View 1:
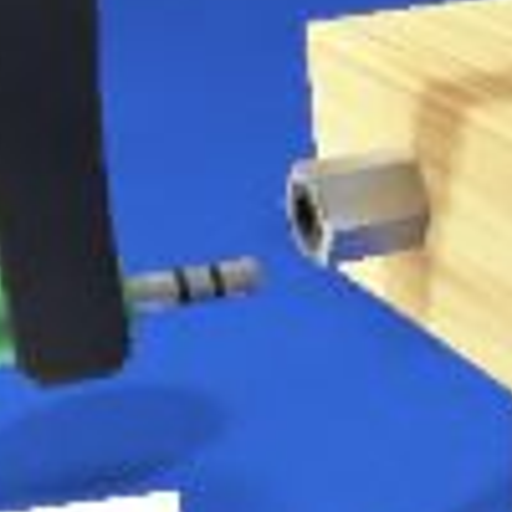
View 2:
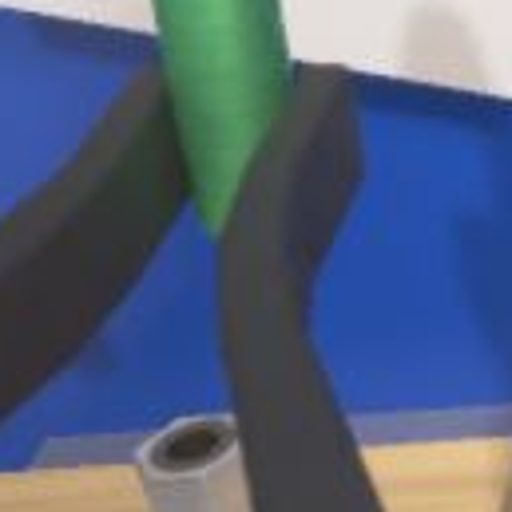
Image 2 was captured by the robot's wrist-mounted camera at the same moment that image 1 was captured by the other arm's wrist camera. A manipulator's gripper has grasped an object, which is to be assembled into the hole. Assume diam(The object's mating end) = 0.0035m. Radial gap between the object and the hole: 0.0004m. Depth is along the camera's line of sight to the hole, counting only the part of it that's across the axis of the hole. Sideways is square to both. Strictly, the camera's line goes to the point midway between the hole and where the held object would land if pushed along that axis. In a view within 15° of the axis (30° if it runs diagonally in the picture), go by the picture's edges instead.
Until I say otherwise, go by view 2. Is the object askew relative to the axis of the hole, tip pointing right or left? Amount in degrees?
4.4 deg left
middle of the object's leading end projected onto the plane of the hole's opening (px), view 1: (286, 269)

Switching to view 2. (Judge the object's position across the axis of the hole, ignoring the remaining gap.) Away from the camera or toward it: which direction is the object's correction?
Toward the camera.

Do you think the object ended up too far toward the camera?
No
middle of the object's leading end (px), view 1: (258, 275)
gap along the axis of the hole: 3.1 mm

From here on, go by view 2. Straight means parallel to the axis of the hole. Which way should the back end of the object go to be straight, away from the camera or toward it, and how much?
Away from the camera, 3.4 degrees.

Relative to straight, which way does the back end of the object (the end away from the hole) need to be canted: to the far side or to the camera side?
Far side
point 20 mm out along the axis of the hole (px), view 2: (121, 234)

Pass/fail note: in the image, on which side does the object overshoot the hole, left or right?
Right

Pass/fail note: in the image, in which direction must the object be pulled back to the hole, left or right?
Left
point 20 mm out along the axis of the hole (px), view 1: (107, 257)
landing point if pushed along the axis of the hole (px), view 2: (293, 387)
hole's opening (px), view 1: (305, 216)
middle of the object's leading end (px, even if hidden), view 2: (284, 356)
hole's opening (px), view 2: (192, 445)
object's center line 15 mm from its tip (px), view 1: (111, 298)
